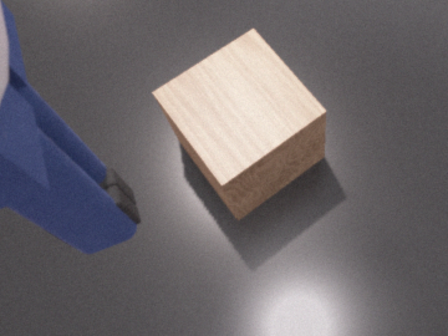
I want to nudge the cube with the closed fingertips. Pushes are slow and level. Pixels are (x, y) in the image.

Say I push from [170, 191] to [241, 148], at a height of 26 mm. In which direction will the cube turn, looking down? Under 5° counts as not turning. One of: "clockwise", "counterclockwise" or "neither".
counterclockwise
